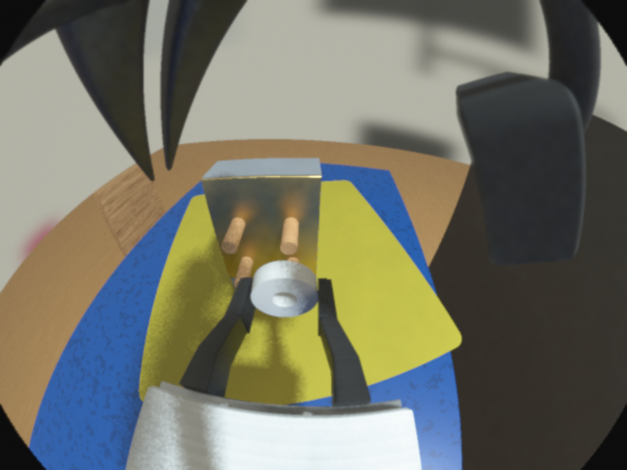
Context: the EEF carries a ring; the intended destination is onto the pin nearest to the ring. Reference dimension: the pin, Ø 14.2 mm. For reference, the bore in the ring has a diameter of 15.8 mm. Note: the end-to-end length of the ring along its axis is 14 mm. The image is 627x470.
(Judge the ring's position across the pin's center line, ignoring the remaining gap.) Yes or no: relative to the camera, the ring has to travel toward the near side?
No
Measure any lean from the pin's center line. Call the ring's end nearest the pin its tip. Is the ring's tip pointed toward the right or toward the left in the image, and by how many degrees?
Toward the left, 3°
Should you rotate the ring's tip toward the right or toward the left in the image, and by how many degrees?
Toward the right, 3°
